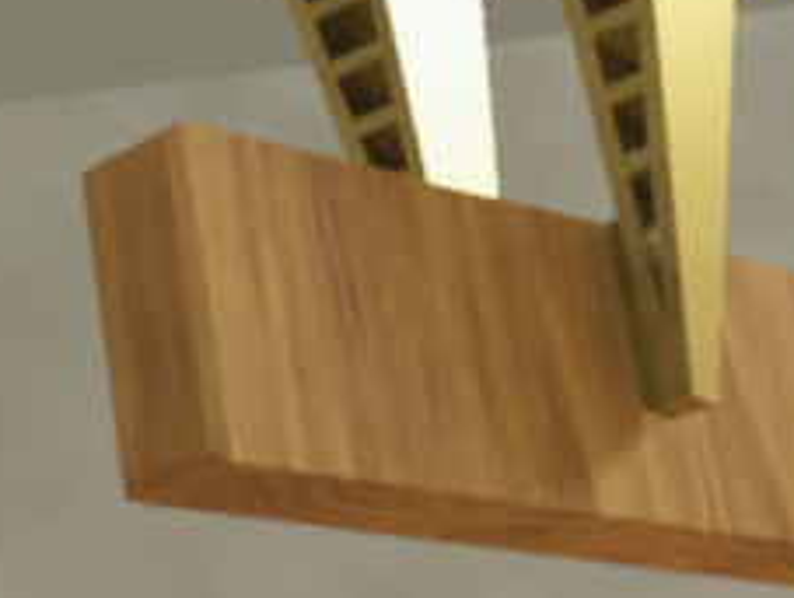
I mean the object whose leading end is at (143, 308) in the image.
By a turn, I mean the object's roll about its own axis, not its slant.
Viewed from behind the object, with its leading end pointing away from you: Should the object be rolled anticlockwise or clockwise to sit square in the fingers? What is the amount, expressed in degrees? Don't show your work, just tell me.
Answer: clockwise, 1°

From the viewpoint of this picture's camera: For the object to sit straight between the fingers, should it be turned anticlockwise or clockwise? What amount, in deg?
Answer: anticlockwise, 1°

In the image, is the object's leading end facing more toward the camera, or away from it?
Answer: toward
